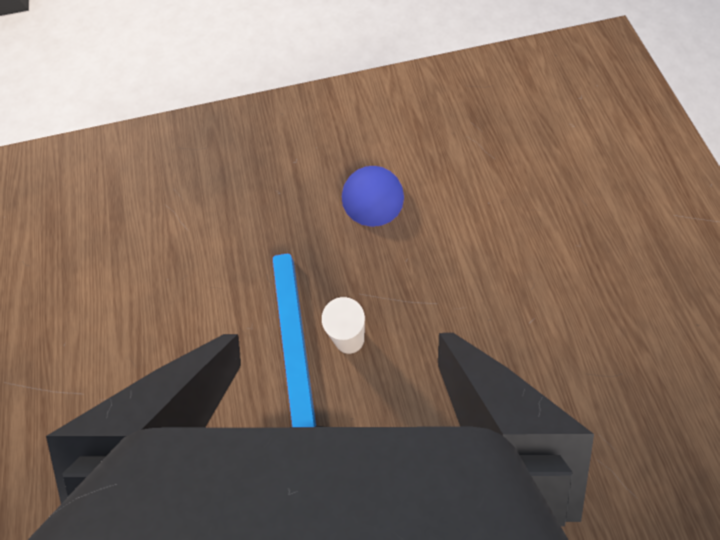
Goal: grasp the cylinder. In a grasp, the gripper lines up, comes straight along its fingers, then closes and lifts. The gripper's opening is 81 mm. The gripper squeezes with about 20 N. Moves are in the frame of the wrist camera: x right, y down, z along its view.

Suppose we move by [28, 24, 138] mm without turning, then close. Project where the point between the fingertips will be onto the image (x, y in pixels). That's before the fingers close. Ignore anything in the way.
[384, 342]

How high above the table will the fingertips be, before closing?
76 mm

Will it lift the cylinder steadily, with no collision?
No

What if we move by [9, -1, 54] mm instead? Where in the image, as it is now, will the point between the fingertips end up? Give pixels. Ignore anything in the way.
[361, 327]

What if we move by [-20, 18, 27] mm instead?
[301, 375]
